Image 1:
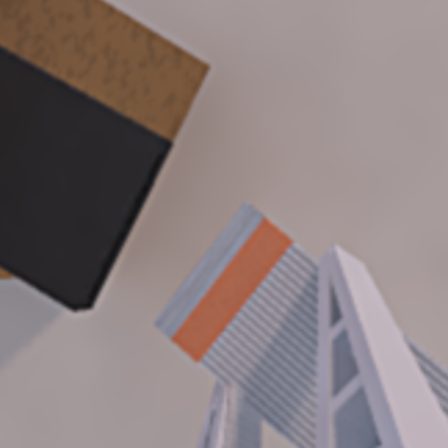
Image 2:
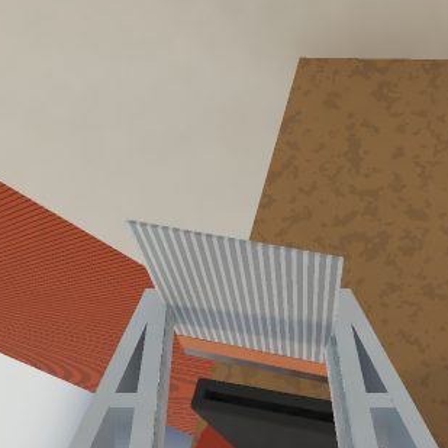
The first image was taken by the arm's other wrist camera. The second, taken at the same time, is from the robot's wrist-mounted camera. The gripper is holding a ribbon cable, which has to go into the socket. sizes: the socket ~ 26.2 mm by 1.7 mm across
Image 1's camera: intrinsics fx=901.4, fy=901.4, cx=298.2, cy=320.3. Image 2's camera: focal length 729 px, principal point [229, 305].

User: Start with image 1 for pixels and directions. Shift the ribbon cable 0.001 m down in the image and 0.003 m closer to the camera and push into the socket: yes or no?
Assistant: No. Tilt the ribbon cable's rear end 10.2° up in the image, pivoting on its tip. Then make that move, and guide it straight in.
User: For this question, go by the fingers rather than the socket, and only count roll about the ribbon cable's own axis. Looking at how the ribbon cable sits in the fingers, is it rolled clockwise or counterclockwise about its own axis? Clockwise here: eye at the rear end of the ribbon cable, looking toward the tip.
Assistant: clockwise
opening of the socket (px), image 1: [125, 228]
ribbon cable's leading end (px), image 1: [198, 263]
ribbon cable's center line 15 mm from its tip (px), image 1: [269, 323]
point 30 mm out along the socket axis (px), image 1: [286, 322]
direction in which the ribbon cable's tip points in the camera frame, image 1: [-0.76, -0.64, 0.12]
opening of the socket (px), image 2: [269, 406]
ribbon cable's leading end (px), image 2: [256, 366]
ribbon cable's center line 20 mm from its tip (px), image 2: [248, 325]
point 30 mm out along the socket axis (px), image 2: [225, 348]
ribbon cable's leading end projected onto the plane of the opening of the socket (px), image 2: [271, 388]
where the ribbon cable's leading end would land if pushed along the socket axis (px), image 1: [134, 226]
